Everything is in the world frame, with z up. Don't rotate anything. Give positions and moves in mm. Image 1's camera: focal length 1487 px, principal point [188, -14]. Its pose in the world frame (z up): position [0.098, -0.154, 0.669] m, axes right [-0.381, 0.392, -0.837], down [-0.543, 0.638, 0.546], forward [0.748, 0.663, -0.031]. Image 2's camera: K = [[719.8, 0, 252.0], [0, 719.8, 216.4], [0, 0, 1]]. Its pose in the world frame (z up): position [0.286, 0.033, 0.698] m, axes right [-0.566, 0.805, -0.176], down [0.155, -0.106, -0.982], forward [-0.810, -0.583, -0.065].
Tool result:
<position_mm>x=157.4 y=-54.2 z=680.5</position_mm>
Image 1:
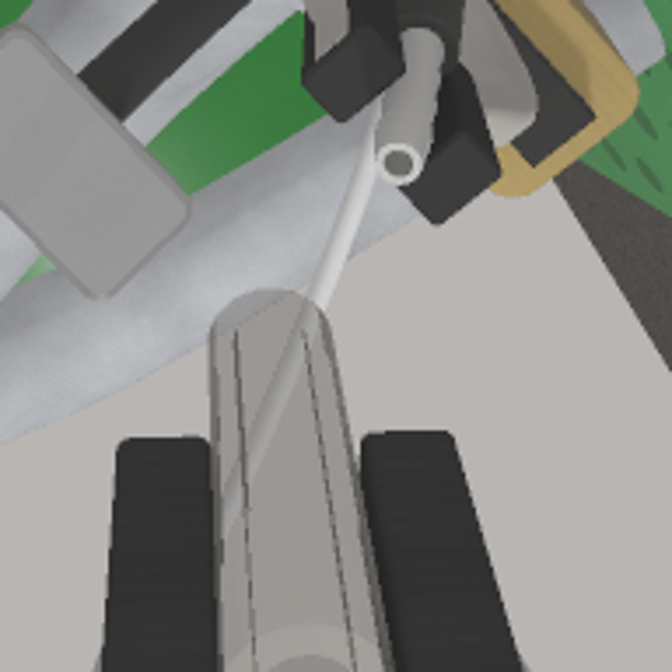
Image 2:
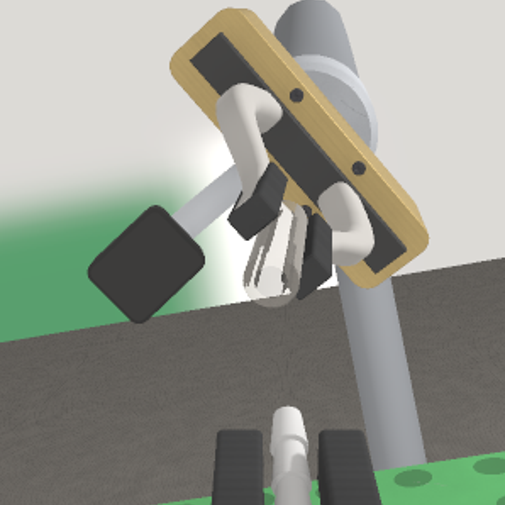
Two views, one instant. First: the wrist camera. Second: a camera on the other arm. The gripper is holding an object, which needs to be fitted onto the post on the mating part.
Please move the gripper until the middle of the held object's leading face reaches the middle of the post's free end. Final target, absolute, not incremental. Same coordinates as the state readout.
x=174.1 y=-43.9 z=660.9
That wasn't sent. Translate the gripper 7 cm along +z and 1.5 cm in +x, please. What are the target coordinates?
x=172.4 y=-54.2 z=750.5
